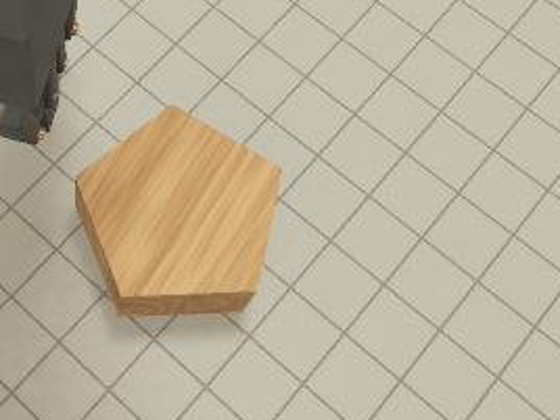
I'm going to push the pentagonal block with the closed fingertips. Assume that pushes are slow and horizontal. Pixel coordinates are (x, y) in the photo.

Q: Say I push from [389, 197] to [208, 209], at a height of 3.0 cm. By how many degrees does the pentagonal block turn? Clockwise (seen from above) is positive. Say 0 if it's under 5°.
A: 0
